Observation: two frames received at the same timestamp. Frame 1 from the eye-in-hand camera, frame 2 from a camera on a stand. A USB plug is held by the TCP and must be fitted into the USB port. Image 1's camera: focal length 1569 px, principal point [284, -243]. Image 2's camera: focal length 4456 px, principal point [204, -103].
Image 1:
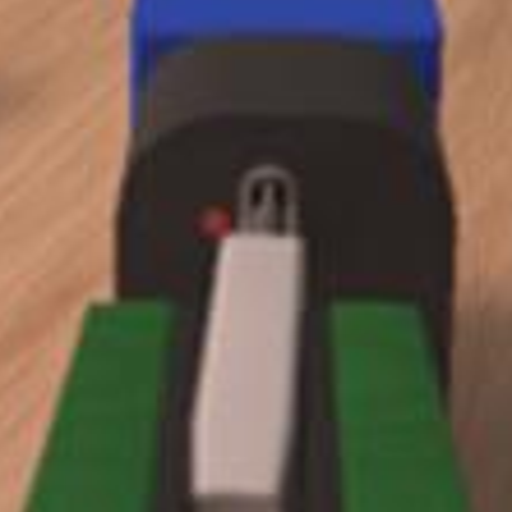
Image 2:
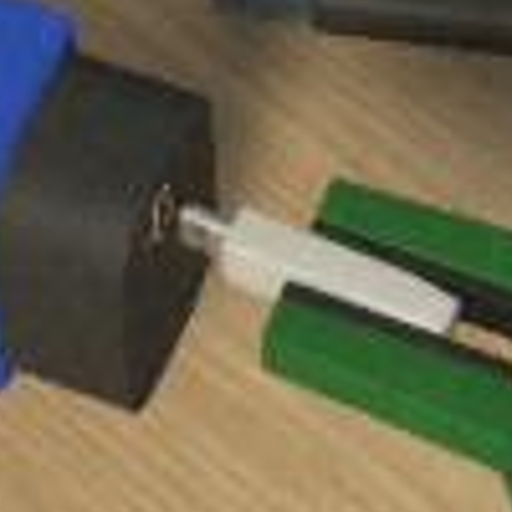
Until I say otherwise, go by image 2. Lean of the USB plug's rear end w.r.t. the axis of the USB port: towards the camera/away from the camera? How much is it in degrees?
Towards, 1°
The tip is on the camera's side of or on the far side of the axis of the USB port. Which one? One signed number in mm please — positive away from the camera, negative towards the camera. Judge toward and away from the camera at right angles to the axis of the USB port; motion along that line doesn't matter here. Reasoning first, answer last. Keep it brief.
Image 2: tip at [183, 222], USB port at [162, 211]
Image 1: tip at [266, 247], USB port at [267, 222]
Let g be the gap along the axis, d the offset away from image 2's camera, and s the offset downward in image 2
s ≈ 0.4 mm
In image 2 it looks 2.9 mm out along the axis: 0.98 g + 0.21 d = 2.9
In image 1 it looks 2.0 mm out along the axis: 0.48 g + 0.8 d + 0.37 s = 2.0
Solving: g = 2.8 mm, d = 0.6 mm
Answer: +0.6
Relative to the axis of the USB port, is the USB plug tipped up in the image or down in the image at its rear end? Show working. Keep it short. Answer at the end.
Tip at [183, 222]
30 mm back along its center line: [399, 310]
If it were straight, that would be at [403, 300]
The difference has a component of 10.4 px down in the image
At about 8.01 px/mm, that's 10.4 / 8.01 = 1.3 mm
Its rear end leans asin(1.3 / 30) = 2° that way, so its tip points up in the image
Answer: Down
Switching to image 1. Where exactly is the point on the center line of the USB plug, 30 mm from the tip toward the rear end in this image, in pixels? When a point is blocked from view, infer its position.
[243, 478]
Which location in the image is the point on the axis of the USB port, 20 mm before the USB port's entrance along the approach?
[267, 356]
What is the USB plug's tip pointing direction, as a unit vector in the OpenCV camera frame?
[0.04, -0.20, 0.98]
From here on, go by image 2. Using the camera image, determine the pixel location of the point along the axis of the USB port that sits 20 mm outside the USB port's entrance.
[308, 263]
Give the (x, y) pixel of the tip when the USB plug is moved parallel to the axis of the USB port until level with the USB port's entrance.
[162, 214]
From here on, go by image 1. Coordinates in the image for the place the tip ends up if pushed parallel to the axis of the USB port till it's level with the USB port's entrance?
[267, 230]
